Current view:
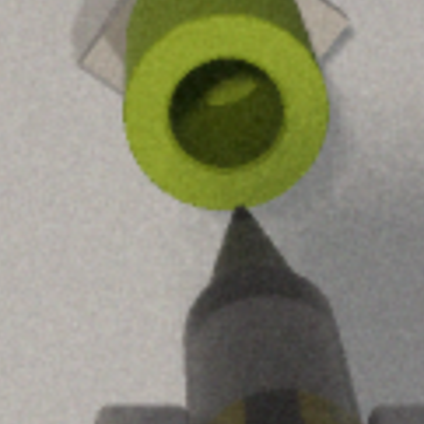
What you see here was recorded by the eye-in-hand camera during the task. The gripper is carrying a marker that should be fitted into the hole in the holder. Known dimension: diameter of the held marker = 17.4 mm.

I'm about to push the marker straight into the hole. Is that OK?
Yes. It's lined up and straight, so guide it straight in.

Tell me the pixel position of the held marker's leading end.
(240, 210)

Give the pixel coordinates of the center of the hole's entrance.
(226, 115)

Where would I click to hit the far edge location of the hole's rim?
(234, 168)

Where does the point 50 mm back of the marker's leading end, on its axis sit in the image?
(266, 374)

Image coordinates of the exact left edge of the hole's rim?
(169, 123)

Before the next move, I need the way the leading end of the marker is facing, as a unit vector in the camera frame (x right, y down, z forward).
[0.00, -0.37, 0.93]

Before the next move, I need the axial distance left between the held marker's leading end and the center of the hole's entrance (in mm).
43 mm

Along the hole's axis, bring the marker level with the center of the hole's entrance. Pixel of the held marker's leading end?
(226, 115)
